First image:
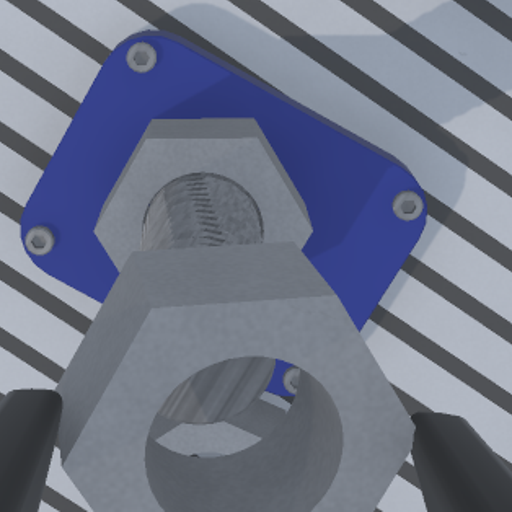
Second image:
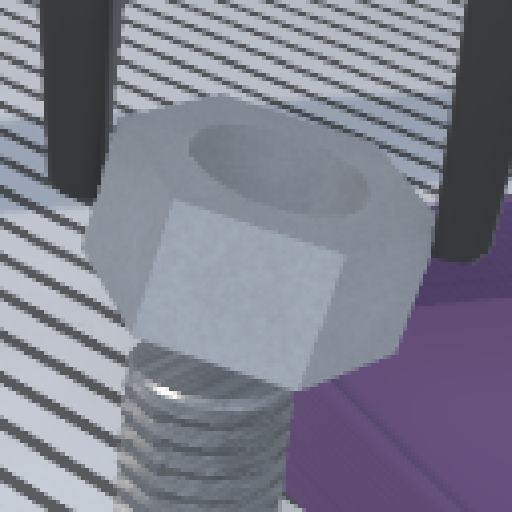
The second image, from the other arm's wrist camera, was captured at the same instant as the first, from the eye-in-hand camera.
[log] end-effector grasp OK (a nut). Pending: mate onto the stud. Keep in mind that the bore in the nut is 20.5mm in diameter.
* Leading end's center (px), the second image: (236, 302)
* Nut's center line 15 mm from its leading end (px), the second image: (274, 185)
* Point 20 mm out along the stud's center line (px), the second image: (228, 199)
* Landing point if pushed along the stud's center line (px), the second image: (229, 362)
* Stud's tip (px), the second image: (211, 362)
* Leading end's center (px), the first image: (213, 376)
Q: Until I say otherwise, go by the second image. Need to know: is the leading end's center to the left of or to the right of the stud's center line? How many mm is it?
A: Right, 2 mm
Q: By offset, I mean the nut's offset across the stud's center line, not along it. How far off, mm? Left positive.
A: -2 mm
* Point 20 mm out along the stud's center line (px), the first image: (195, 432)
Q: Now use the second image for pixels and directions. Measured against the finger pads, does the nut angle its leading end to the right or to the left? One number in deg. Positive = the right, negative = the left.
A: -11
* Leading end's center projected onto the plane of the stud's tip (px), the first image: (213, 350)
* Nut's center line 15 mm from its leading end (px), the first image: (241, 440)
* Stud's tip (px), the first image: (198, 354)
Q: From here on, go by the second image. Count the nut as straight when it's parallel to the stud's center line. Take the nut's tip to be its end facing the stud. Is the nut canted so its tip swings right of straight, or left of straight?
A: Left
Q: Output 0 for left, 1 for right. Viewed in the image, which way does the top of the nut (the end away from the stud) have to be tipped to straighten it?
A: 0
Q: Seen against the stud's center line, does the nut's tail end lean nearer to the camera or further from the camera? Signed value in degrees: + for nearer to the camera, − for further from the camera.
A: 2
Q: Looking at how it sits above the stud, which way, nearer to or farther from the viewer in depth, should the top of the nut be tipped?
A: Away from the viewer
